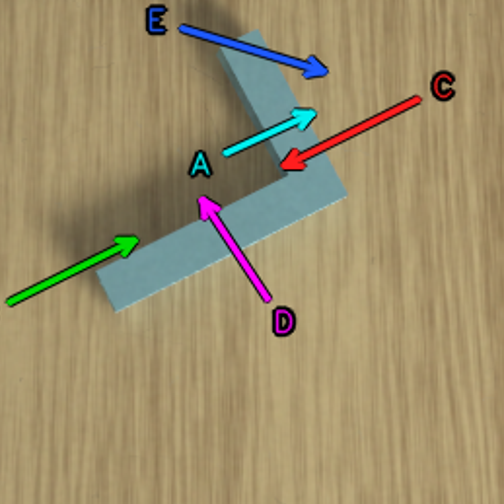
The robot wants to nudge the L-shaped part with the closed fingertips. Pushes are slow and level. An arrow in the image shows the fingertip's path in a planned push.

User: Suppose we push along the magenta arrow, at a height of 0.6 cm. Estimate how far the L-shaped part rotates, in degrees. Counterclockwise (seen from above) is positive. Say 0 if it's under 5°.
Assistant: -21
